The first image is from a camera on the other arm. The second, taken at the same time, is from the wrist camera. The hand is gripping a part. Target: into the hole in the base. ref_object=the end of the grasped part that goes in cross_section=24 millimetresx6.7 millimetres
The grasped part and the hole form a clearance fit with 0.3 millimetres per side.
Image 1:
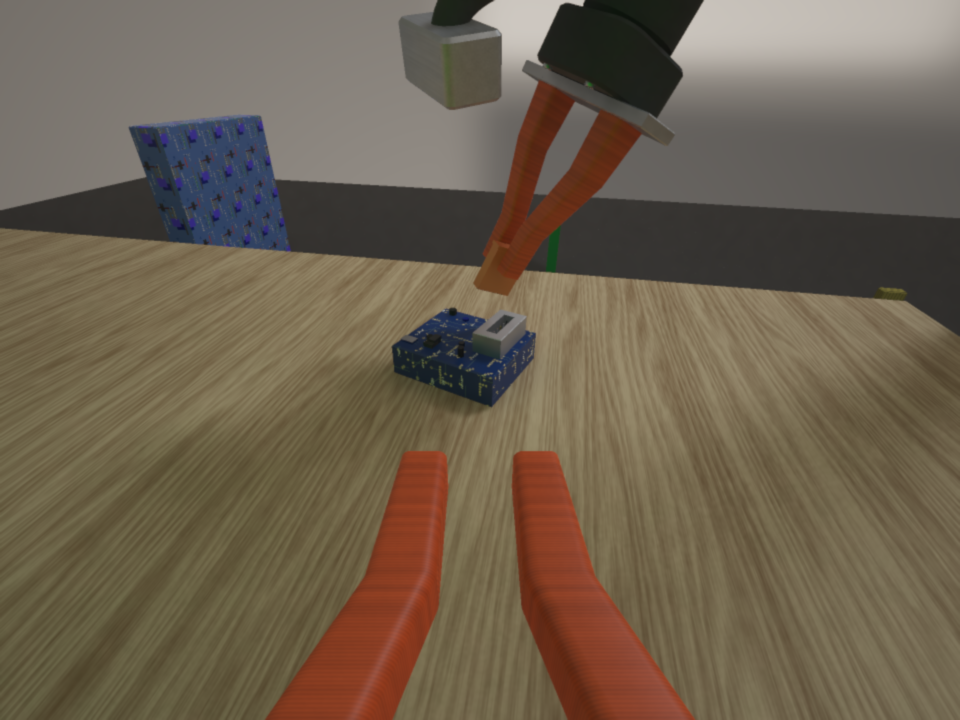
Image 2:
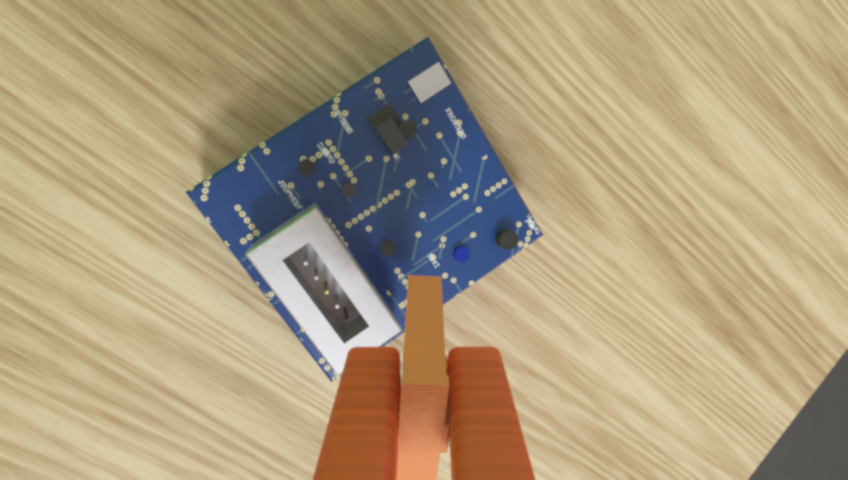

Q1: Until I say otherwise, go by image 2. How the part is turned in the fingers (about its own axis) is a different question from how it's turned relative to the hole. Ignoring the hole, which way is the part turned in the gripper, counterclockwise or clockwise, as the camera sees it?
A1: It's turned clockwise in the gripper.
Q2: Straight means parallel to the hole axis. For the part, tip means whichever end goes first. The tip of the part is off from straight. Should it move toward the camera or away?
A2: away
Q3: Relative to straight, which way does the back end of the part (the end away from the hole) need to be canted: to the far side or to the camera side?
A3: Camera side
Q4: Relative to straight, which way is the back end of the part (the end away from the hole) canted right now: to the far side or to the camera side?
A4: Far side
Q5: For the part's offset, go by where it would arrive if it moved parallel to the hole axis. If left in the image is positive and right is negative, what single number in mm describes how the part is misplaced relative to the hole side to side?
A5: -17.0 mm
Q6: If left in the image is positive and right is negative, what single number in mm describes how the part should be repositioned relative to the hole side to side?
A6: +17.0 mm
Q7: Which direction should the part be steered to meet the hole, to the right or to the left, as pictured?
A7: It should be steered to the left.
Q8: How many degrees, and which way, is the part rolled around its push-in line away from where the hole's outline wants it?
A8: 34° clockwise.
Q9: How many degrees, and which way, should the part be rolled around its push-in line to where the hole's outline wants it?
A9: 34° counterclockwise.
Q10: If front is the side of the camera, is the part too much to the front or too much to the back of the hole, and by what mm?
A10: Too much to the back, 9.5 mm.
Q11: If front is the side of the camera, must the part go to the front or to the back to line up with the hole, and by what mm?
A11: To the front, 9.5 mm.
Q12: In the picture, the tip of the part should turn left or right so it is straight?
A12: left
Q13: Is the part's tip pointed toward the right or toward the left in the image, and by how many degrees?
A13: Toward the right, 18°
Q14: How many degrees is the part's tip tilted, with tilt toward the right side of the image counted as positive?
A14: 18°
